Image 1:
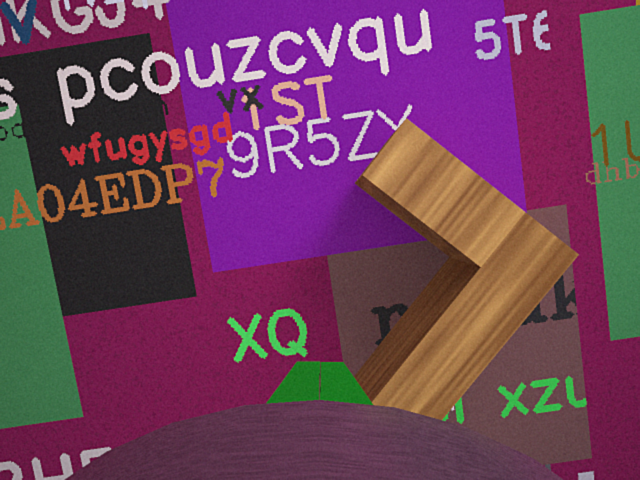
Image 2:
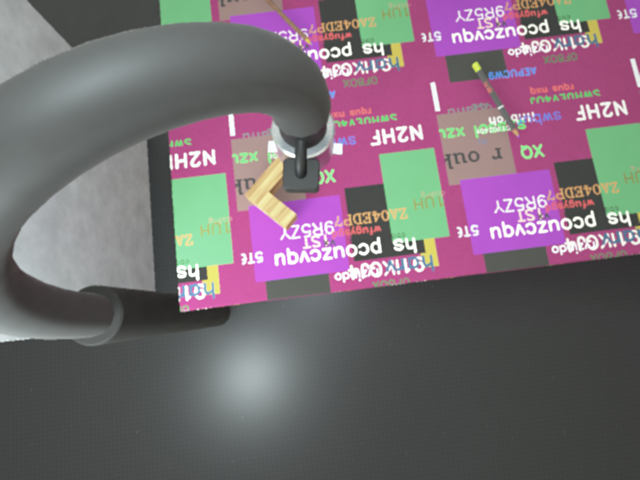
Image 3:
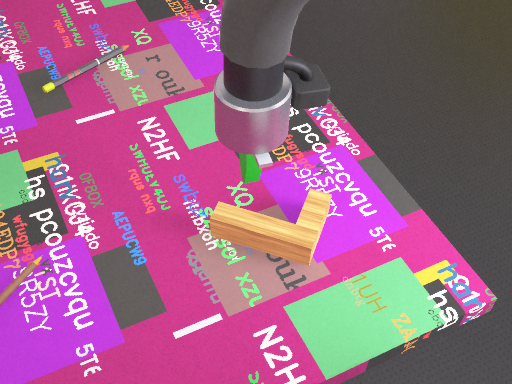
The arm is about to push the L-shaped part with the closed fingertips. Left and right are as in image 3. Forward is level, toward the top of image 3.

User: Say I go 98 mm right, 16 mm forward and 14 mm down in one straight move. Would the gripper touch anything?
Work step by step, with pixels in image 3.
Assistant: Path of the gripper's tip: (249, 178) to (334, 177)
Height above the table: 55 mm to 40 mm
Nothing is in the way.
Answer: No.
